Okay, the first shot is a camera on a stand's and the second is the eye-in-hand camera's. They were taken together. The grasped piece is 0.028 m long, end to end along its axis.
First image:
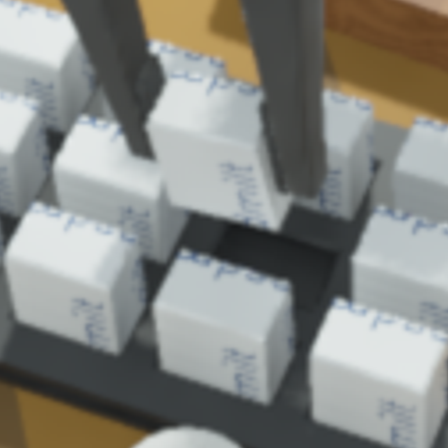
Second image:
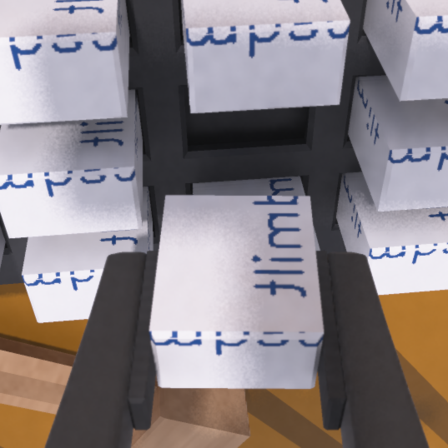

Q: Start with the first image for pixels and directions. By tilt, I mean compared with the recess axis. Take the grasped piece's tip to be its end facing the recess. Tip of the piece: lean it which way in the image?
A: Left
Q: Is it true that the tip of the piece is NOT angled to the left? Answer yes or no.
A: yes
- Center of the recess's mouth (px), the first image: [270, 261]
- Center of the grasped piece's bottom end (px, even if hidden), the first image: [237, 190]
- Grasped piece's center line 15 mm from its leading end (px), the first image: [225, 147]
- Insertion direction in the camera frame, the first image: [0.10, 0.67, 0.73]
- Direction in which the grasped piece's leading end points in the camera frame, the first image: [0.21, 0.67, 0.71]
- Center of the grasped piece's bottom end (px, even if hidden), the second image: [237, 222]
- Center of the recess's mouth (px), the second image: [248, 119]
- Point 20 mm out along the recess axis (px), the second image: [261, 184]
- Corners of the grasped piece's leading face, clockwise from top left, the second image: [170, 195], [304, 196], [299, 248], [175, 247]
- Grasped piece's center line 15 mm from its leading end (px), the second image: [237, 291]
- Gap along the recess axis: 2.7 cm
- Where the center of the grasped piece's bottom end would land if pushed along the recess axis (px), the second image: [223, 132]
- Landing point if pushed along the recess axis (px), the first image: [244, 264]
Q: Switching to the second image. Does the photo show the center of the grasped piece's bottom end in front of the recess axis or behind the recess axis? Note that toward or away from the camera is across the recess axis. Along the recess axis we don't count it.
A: Behind
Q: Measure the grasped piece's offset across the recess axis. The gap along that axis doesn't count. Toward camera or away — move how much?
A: 2 mm toward the camera.
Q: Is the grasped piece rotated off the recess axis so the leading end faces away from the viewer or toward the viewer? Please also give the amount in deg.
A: 1° toward
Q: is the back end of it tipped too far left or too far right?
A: left
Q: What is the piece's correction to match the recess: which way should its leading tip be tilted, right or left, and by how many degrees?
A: Left, 7 degrees
